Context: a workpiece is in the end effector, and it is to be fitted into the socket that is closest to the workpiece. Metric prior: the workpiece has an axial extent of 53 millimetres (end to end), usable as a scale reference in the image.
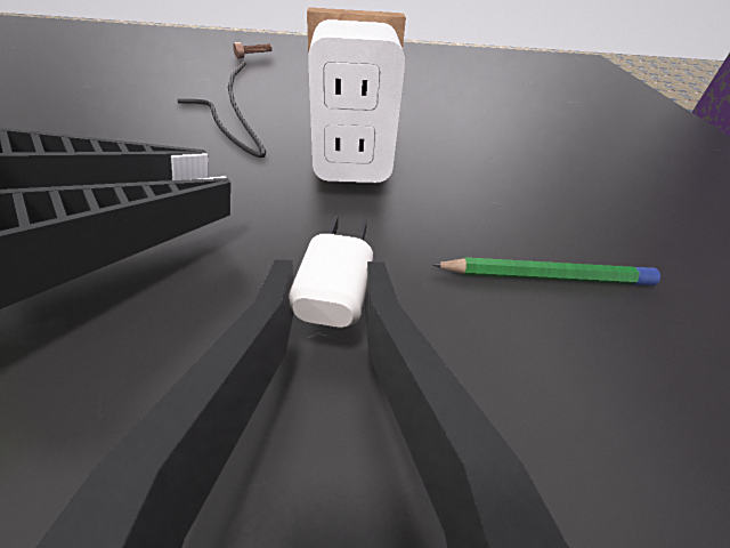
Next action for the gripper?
Swing the workpiece's tail end 11.0 degrees to the right, pivoting on its tip. Move the workpiece 7.8 mm nearer to the camera. Then push it straight in.
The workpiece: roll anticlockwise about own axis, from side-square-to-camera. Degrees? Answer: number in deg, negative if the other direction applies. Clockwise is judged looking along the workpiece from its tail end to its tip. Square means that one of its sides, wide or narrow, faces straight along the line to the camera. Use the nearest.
12.4
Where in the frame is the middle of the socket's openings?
x=349, y=144
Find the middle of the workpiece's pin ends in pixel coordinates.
x=350, y=222
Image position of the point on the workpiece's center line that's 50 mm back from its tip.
x=324, y=307
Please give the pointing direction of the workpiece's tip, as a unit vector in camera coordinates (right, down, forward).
[0.16, -0.68, 0.72]
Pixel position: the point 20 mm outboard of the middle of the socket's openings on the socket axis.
x=349, y=162
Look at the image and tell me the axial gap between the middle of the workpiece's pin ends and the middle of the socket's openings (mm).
59.5 mm
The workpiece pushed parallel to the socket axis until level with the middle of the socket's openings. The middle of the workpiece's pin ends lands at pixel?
x=350, y=158
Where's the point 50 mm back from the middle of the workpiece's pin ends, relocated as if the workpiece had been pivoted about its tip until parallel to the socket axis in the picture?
x=351, y=308
